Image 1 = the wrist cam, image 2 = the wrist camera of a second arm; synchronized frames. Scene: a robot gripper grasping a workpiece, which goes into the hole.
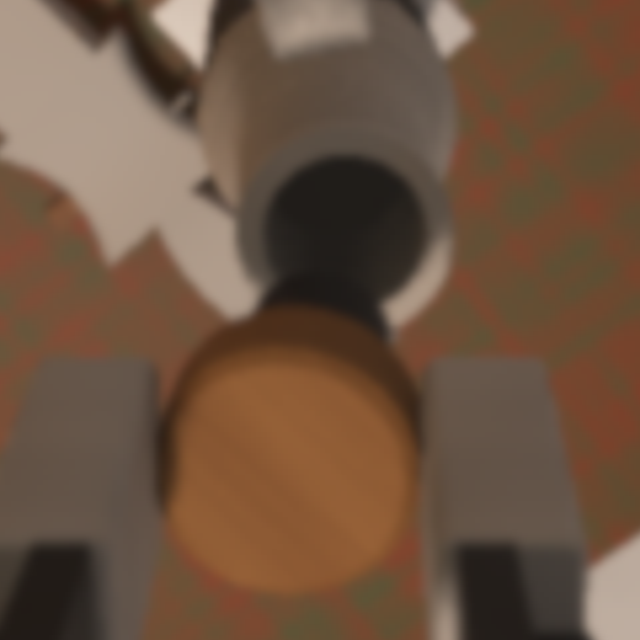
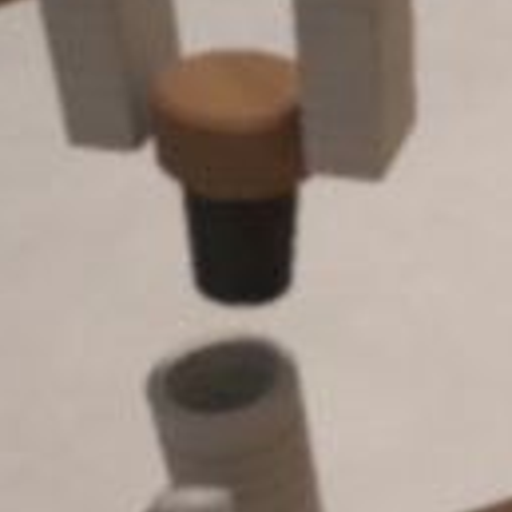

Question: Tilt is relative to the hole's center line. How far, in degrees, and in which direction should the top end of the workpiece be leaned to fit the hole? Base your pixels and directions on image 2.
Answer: 8° to the left

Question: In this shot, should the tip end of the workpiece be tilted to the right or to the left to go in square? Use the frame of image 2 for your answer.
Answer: It should be tilted to the right.
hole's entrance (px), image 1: (345, 235)
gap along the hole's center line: 11.6 mm
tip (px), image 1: (319, 339)
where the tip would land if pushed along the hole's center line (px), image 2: (257, 349)
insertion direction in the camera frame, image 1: [-0.05, -0.24, 0.97]
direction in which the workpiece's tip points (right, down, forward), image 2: [-0.08, 0.79, 0.61]
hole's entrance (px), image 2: (222, 376)
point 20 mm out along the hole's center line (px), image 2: (194, 250)
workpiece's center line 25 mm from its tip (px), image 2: (239, 104)
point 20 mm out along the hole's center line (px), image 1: (354, 301)

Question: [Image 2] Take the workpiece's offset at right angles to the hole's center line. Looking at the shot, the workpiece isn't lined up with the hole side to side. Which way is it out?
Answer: Right
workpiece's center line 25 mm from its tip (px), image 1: (287, 462)
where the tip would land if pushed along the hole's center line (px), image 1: (316, 298)

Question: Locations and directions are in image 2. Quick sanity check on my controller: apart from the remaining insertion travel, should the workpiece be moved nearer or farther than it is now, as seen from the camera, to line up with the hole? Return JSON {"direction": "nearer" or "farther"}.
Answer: {"direction": "nearer"}
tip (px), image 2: (243, 280)

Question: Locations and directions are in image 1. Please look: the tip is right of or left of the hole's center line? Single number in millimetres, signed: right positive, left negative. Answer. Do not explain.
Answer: -3.4

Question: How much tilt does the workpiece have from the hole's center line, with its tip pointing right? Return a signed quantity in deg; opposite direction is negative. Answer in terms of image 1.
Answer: 8

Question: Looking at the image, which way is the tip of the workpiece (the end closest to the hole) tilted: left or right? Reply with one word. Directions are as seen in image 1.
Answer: right
